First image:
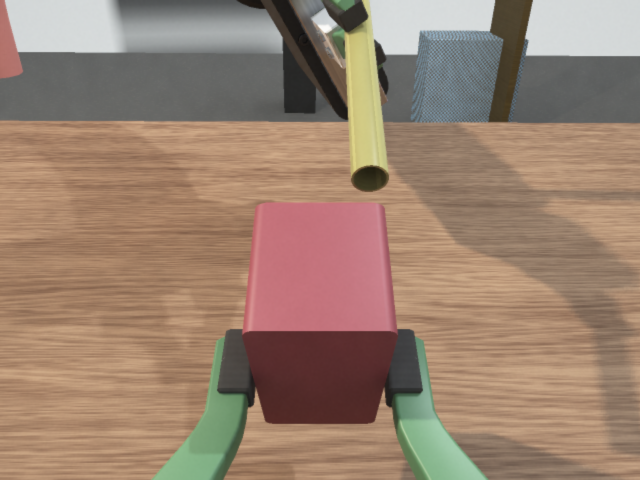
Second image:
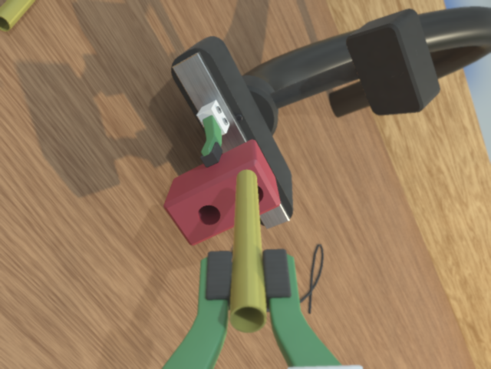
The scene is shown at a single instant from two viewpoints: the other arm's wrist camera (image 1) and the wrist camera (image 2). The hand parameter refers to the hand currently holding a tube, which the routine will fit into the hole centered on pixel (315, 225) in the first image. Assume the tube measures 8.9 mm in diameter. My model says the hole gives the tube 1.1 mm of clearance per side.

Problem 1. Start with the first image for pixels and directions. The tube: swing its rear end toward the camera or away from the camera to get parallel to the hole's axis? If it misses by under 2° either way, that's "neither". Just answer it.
neither
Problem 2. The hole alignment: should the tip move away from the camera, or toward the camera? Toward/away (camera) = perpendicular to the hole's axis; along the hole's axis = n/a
away
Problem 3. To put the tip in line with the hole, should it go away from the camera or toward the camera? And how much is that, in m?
away, 0.0029 m
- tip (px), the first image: [370, 179]
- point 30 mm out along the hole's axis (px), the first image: [315, 136]
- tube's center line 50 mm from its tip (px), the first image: [360, 58]
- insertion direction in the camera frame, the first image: [0.00, 0.80, -0.60]
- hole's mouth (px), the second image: [251, 194]
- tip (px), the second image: [246, 179]
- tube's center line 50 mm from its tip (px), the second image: [247, 243]
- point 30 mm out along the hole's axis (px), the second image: [254, 227]
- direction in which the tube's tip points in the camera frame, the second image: [0.00, -0.42, 0.91]
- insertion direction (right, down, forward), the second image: [-0.02, -0.42, 0.91]
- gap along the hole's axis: 0.0111 m
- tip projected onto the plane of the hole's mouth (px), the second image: [246, 169]
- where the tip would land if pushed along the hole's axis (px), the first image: [373, 215]
